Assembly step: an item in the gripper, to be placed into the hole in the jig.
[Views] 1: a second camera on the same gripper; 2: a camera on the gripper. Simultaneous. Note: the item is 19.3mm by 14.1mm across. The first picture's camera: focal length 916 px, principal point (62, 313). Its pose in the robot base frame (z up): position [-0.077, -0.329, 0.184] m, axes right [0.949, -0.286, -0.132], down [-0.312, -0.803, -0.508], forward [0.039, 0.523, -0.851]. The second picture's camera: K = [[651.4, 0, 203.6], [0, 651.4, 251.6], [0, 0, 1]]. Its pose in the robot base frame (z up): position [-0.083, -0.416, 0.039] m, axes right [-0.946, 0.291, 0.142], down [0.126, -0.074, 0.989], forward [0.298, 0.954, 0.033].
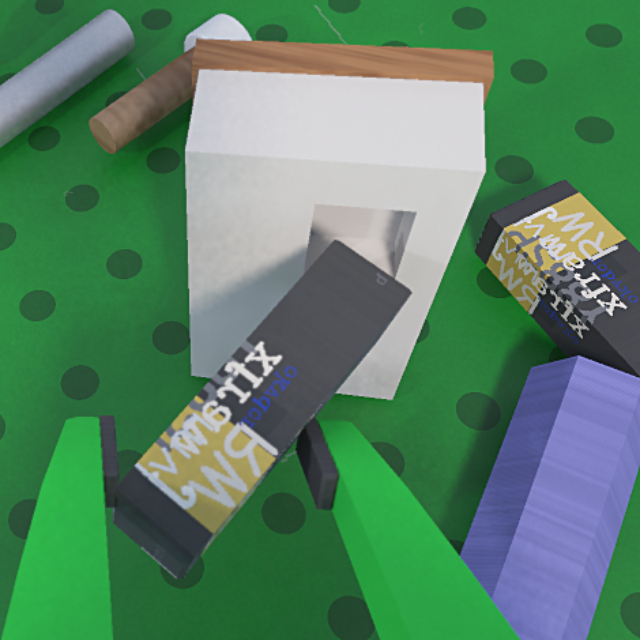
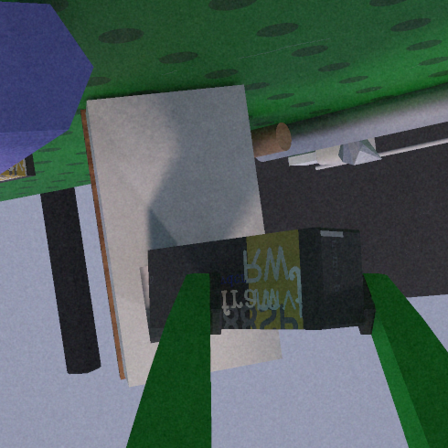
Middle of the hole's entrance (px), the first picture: (356, 245)
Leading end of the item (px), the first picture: (359, 290)
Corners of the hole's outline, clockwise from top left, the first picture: (314, 203), (417, 211), (393, 283), (302, 274)
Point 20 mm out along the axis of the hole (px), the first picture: (350, 352)
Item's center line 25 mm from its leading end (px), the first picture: (266, 398)
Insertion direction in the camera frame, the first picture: [0.20, -0.85, 0.48]
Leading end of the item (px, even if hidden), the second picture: (169, 288)
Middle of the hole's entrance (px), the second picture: (173, 300)
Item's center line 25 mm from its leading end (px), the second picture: (238, 284)
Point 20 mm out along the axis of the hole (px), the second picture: (185, 307)
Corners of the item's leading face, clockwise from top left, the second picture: (148, 253), (187, 254), (189, 322), (150, 325)
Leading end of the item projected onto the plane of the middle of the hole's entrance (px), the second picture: (166, 287)
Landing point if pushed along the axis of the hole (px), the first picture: (360, 259)

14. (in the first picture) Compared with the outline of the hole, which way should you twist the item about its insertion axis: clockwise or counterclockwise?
Twist it counterclockwise.

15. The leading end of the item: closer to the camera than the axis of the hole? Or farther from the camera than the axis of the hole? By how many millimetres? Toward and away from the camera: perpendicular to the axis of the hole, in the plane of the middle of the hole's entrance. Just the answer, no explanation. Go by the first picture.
4 mm farther

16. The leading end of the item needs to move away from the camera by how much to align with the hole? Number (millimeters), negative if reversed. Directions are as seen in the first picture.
-4

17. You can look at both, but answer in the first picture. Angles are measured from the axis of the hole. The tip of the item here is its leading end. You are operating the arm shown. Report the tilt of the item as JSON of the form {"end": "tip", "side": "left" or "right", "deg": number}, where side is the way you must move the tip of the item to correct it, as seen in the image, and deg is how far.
{"end": "tip", "side": "left", "deg": 31}

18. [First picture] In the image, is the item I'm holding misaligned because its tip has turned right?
Yes

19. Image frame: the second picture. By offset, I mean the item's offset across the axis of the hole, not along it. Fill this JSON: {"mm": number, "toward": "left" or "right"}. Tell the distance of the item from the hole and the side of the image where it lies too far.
{"mm": 2, "toward": "left"}

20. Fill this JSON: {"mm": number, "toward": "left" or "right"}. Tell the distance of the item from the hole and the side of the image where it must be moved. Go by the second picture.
{"mm": 2, "toward": "right"}
